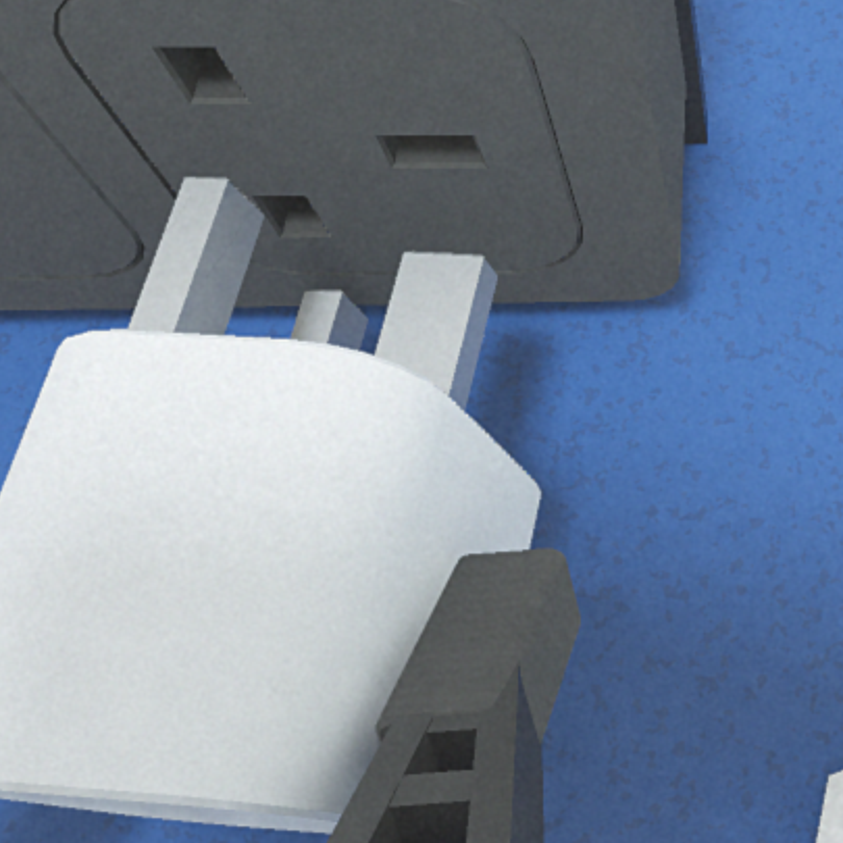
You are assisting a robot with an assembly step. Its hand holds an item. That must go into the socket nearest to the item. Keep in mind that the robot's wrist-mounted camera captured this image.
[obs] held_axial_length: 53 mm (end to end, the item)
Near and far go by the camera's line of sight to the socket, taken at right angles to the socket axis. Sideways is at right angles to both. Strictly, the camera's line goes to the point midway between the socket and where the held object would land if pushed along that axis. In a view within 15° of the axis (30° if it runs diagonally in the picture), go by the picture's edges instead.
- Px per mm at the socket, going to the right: 11.4
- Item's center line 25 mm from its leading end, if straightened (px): (341, 488)
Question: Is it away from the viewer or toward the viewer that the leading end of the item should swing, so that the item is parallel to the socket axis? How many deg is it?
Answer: Away, 7.3 deg
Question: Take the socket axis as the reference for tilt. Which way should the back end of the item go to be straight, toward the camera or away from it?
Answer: Toward the camera, by 7.3°.
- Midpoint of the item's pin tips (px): (379, 256)
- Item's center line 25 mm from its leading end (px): (309, 495)
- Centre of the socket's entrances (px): (353, 152)
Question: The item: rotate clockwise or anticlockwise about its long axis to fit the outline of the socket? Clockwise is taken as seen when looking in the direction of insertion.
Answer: Clockwise
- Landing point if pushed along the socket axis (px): (390, 190)
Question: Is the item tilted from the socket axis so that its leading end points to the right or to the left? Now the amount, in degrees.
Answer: Right, 5.7 deg
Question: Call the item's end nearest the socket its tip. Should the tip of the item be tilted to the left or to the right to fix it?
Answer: The tip should be tilted to the left.
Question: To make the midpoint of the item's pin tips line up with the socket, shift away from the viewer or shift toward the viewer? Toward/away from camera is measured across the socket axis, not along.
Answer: Toward
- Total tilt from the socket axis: 9.3 deg
